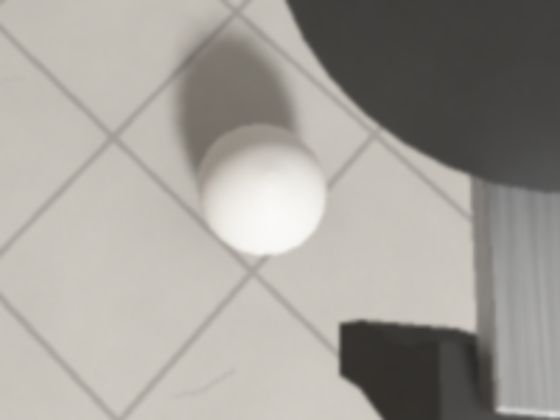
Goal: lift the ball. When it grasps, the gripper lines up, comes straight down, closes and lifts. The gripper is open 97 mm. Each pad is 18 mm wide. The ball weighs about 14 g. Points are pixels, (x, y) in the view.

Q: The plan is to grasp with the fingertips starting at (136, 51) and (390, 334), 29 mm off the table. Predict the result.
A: It slips out of the fingers as they lift.
